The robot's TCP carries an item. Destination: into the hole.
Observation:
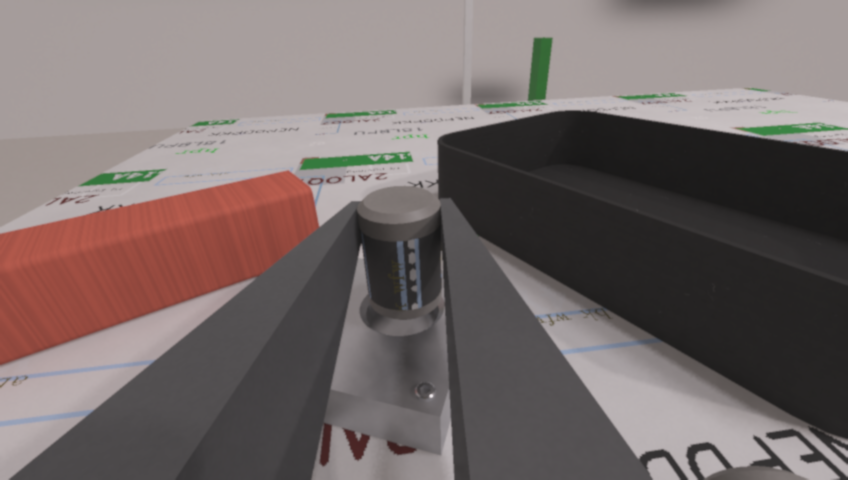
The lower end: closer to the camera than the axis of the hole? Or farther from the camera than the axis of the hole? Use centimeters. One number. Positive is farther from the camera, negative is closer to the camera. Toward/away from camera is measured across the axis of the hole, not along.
-0.2

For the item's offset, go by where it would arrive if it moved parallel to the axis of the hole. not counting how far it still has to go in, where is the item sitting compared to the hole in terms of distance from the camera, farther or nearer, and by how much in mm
nearer, 2 mm

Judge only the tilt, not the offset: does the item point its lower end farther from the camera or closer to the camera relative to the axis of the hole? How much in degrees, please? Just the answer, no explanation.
0.0 degrees
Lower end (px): (405, 299)
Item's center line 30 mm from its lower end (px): (400, 219)
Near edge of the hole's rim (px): (403, 331)
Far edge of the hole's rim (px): (400, 284)
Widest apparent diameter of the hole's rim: 73 px
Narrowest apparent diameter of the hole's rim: 47 px
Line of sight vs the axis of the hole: 50.9 degrees
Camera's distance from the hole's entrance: 13.1 cm
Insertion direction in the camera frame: [0.03, 0.87, 0.49]
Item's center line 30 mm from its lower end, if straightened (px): (400, 219)
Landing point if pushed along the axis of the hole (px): (406, 308)
